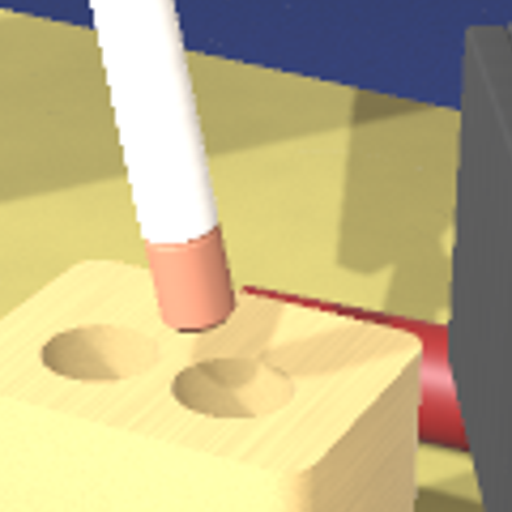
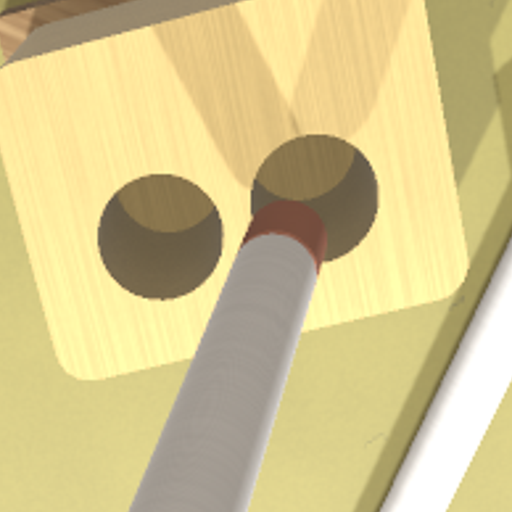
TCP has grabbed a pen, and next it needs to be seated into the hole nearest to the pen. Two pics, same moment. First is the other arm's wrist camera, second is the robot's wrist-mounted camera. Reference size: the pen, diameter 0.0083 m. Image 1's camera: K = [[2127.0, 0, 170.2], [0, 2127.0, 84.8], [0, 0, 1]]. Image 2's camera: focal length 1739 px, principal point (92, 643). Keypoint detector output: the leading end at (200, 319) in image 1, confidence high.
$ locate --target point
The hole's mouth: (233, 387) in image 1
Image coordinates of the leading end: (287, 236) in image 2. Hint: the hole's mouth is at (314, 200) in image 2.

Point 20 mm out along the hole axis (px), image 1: (235, 220)
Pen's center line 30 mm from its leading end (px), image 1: (145, 61)
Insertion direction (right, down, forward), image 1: [0.00, 0.93, 0.36]
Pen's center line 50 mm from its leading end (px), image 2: (210, 450)
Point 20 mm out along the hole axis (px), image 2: (324, 241)
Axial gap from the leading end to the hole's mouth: 8.1 mm
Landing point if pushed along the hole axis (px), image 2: (285, 219)
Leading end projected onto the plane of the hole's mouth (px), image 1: (200, 385)
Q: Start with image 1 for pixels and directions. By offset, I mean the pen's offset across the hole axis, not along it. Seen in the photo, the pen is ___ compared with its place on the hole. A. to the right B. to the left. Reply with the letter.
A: B
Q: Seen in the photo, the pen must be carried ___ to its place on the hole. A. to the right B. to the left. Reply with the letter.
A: A
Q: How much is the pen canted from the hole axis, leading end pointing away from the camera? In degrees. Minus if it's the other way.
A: 0
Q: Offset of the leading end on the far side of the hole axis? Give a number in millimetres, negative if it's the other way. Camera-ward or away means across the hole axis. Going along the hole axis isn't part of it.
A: 0.4
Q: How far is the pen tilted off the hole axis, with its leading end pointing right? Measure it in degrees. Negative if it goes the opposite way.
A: 11
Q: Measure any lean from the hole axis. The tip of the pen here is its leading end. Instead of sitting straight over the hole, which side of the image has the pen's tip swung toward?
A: Right
